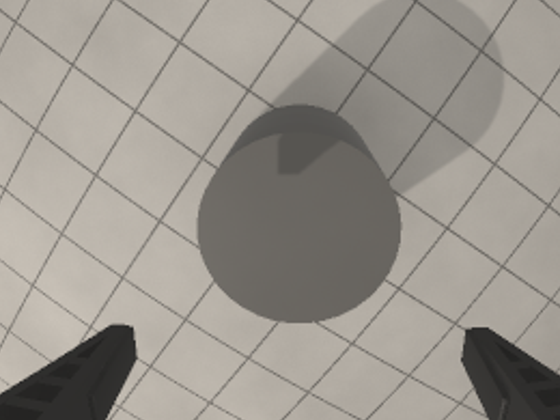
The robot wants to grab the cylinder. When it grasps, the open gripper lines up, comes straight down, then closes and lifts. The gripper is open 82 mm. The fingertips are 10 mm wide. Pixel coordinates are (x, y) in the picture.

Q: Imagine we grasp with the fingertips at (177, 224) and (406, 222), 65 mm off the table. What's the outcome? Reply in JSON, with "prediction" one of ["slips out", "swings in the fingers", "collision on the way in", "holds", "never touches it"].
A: {"prediction": "holds"}
